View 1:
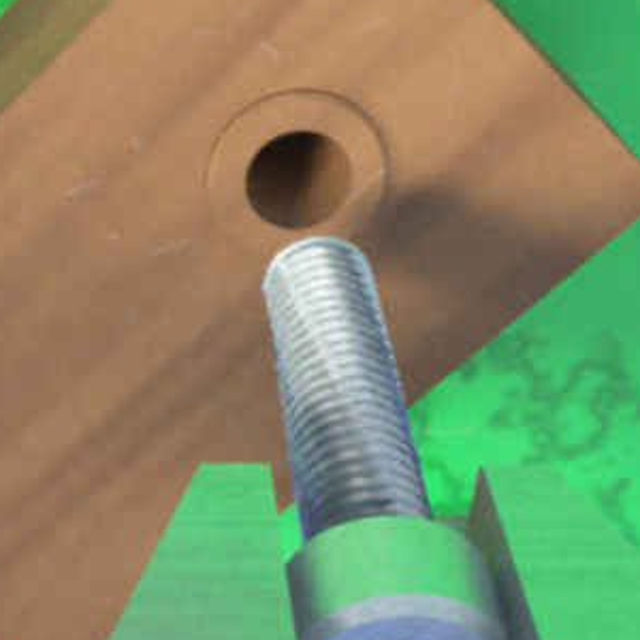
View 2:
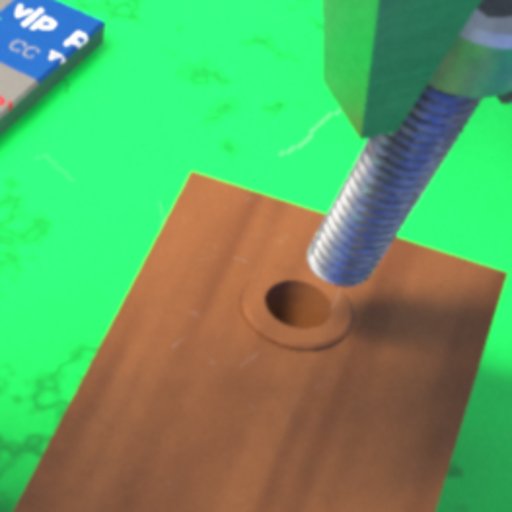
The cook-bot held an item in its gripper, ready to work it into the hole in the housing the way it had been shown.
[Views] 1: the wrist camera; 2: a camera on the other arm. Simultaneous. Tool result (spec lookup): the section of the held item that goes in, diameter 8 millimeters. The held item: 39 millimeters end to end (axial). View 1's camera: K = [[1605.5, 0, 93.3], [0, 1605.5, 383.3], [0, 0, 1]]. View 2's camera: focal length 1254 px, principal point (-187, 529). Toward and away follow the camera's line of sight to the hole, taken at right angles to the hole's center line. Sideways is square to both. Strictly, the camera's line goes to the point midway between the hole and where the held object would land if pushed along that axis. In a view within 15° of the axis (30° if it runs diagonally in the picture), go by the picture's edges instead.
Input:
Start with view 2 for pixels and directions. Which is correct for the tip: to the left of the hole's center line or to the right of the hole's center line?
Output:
Right
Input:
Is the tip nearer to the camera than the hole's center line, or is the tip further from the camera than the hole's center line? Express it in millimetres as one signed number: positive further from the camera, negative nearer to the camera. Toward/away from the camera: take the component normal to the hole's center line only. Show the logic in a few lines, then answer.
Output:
View 2: tip at (339, 261), hole at (298, 304)
View 1: tip at (317, 279), hole at (298, 180)
Let g be the gap along the axis, d the offset away from view 2's camera, and s the offset to the right in view 2
s ≈ 2.3 mm
In view 2 it looks 6.1 mm out along the axis: 0.73 g + 0.68 d - 0.01 s = 6.1
In view 1 it looks -1.1 mm across the axis (right is positive): 0.92 d + 0.39 s = -1.1
Solving: g = 10.4 mm, d = -2.2 mm
Answer: -2.2
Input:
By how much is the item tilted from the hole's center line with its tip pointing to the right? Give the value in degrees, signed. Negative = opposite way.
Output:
-3
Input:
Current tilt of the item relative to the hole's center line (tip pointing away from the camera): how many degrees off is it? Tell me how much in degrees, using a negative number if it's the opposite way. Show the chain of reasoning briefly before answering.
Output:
Tip at (339, 261)
30 mm back along its center line: (453, 67)
If it were straight, that would be at (443, 41)
The difference has a component of 20.0 px nearer to the camera
At about 6.18 px/mm, that's 20.0 / 6.18 = 3.2 mm
Its back end leans asin(3.2 / 30) = 6° that way, so its tip points further from the camera
Answer: 6
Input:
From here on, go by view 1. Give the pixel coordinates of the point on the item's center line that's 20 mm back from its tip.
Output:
(353, 457)
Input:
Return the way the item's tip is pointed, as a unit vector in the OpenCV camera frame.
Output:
[0.00, -0.61, 0.79]
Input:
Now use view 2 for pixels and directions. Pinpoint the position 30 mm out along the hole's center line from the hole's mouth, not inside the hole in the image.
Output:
(386, 109)
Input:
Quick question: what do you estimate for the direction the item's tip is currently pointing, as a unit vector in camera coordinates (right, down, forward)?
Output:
[0.01, 0.44, 0.90]
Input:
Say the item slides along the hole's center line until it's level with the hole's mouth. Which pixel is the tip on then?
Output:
(311, 321)
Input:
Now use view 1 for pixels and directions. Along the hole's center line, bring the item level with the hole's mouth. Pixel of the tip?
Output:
(297, 218)
